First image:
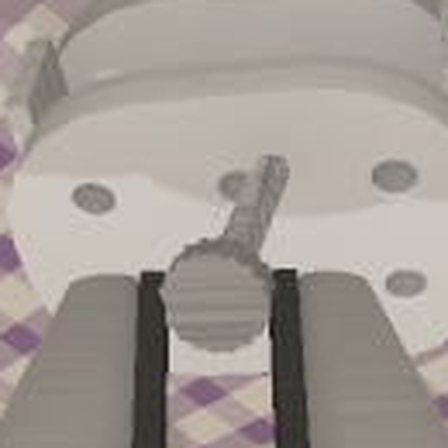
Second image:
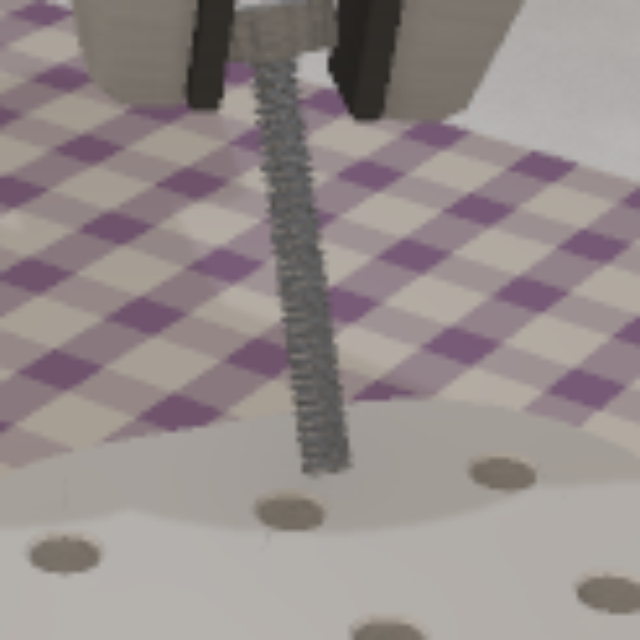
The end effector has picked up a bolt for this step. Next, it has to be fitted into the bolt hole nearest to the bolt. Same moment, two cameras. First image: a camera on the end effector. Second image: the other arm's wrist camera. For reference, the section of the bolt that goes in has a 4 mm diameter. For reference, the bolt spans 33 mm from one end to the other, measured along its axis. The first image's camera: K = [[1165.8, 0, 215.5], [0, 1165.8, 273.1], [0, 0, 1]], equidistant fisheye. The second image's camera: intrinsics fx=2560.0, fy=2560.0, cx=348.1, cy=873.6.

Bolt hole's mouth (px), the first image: [240, 190]
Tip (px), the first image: [272, 170]
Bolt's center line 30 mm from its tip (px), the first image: [220, 289]
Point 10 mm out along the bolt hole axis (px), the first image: [232, 253]
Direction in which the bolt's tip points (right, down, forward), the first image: [0.19, -0.42, 0.89]
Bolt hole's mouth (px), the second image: [291, 510]
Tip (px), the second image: [327, 469]
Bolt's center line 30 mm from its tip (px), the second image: [271, 47]
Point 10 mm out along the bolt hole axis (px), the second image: [297, 387]
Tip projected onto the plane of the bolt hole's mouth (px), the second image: [326, 478]
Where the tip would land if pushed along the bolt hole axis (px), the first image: [272, 165]
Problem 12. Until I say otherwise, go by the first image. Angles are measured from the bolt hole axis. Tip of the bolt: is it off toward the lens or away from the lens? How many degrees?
Away from the lens, 20°
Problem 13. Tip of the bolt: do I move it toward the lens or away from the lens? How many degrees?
Toward the lens, 20°
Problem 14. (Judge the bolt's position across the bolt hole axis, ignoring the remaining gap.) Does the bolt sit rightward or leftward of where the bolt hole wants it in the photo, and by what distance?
Rightward, 3.3 mm
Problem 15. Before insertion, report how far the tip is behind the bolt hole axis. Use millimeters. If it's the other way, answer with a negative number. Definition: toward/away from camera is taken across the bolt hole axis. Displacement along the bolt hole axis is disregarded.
-4.2
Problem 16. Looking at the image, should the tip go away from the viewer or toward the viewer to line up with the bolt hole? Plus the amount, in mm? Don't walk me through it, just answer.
Away, 4.2 mm
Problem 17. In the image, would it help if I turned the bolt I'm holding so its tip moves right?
No
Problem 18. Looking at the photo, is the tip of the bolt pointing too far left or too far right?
It's pointing too far right.
